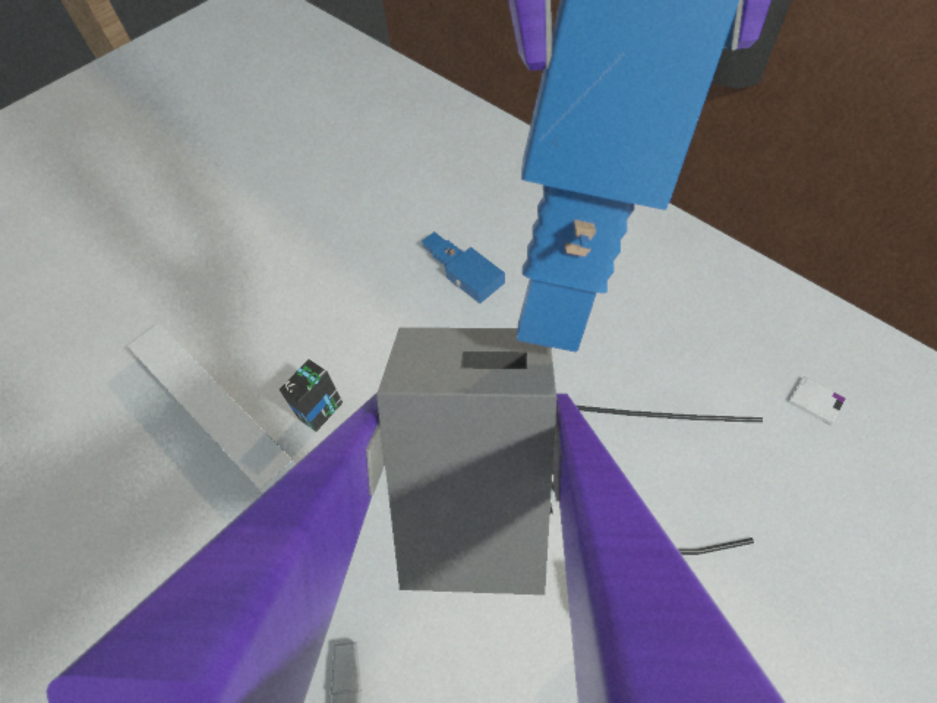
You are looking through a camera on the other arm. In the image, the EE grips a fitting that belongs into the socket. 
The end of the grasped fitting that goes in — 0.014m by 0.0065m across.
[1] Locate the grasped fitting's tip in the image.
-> (546, 339)

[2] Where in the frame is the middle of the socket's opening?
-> (494, 360)

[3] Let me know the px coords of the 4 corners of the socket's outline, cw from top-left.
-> (462, 351), (526, 351), (527, 369), (460, 368)

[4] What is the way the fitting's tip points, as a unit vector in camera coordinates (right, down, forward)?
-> [-0.18, 0.84, 0.51]

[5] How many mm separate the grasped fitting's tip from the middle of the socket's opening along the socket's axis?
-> 6.1 mm

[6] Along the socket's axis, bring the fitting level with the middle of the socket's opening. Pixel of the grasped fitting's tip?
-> (545, 362)

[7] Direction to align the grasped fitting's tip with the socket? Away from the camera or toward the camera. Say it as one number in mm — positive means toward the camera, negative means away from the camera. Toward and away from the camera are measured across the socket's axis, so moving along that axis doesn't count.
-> -0.7

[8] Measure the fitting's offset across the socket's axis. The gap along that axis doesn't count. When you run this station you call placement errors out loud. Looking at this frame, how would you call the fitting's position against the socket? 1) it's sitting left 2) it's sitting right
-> 2

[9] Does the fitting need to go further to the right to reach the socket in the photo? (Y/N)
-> N

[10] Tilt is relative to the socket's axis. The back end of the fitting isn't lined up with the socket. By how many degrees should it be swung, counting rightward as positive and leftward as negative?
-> -12°

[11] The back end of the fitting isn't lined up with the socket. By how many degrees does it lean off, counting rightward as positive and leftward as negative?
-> +12°

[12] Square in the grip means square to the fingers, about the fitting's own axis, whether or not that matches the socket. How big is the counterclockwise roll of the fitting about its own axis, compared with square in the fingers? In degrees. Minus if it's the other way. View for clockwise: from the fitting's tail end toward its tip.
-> -7

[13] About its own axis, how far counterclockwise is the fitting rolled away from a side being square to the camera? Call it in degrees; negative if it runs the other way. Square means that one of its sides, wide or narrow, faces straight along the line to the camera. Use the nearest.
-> +9
